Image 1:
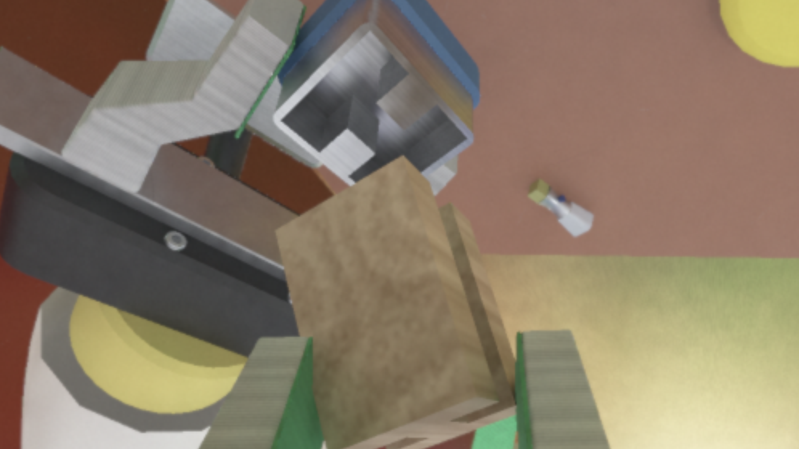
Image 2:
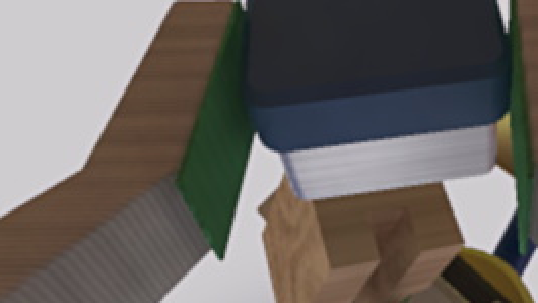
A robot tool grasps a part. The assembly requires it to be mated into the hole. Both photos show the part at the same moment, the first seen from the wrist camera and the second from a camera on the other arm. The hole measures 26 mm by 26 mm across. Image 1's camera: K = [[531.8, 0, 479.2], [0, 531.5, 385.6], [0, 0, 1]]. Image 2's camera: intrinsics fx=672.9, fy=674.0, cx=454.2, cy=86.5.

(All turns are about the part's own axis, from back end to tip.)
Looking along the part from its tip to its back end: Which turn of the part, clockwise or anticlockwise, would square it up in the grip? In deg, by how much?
22 deg anticlockwise
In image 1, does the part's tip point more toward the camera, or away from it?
away
